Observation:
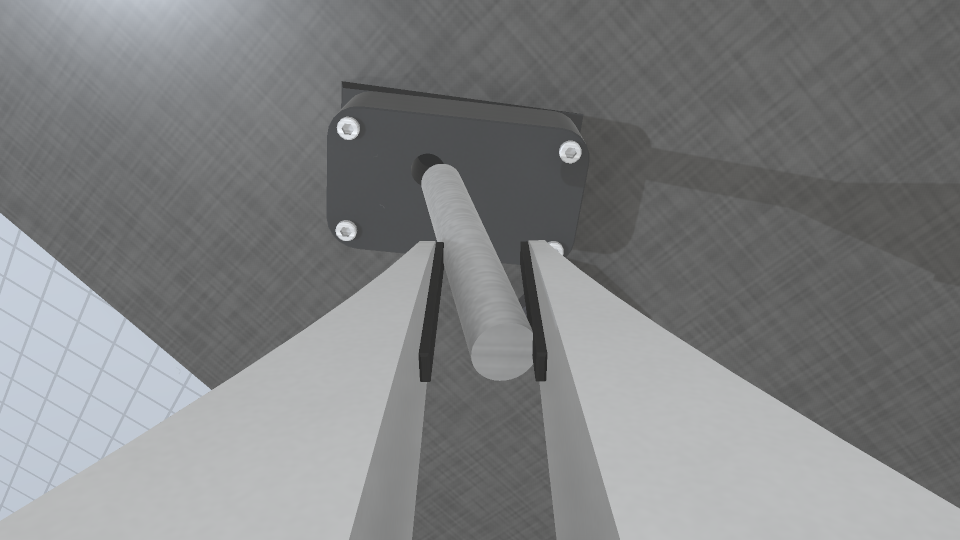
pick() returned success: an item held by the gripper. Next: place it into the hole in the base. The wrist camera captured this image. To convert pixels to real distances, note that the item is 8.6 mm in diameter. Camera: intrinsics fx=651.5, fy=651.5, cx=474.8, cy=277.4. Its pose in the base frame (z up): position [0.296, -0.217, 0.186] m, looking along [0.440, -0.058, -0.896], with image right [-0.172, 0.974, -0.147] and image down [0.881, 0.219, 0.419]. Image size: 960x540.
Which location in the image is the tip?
[441, 183]
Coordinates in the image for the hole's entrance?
[428, 170]
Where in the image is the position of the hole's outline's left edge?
[411, 166]
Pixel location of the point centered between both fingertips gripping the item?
[482, 252]
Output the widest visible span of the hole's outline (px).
35
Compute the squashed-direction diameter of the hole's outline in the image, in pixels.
33
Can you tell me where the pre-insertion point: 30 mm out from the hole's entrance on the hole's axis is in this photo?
[418, 210]
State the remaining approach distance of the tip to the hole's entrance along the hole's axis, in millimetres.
28.3 mm
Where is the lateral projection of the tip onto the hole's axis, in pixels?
[418, 208]
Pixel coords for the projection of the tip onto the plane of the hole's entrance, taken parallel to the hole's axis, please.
[447, 148]
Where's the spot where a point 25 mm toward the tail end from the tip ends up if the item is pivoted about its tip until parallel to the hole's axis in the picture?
[434, 226]
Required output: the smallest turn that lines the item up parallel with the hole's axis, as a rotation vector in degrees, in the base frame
[10, 0, 0]
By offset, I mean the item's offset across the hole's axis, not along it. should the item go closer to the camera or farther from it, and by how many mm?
farther from the camera, 6.6 mm
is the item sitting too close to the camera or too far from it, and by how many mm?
too close to the camera, 6.6 mm
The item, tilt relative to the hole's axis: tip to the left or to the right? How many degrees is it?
10 degrees left
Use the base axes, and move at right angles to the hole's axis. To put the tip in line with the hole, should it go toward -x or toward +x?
+x
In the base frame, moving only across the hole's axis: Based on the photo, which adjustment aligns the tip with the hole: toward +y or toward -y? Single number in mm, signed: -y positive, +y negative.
4.0
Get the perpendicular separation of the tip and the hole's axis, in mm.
7.6
